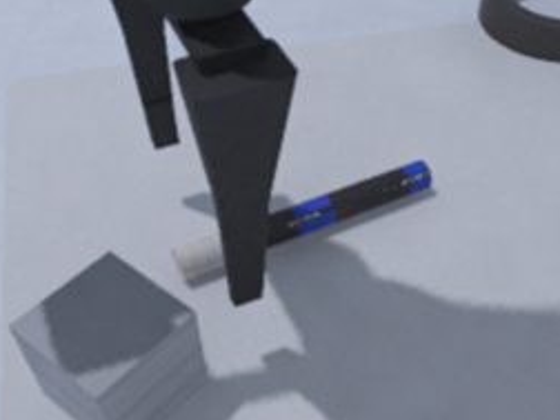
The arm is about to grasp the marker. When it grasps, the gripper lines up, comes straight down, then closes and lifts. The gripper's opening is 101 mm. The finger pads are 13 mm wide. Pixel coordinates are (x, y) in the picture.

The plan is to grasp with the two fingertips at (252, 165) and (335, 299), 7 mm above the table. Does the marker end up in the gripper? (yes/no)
yes
